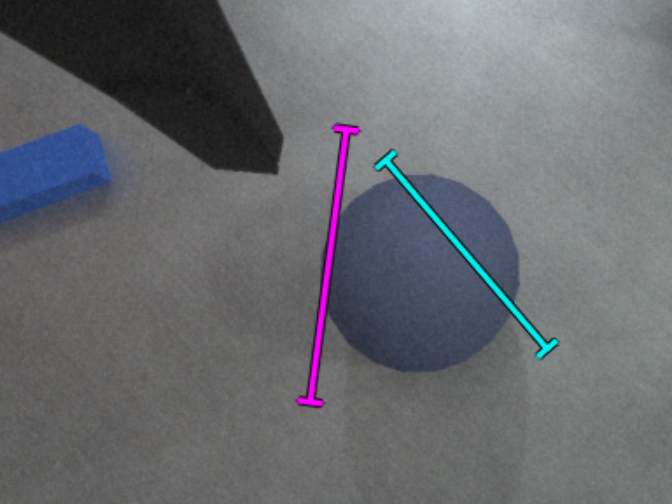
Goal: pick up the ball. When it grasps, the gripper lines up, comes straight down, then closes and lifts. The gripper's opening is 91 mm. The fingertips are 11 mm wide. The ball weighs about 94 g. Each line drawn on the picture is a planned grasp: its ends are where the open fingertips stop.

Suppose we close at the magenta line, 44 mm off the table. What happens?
It slips out as the fingers close.
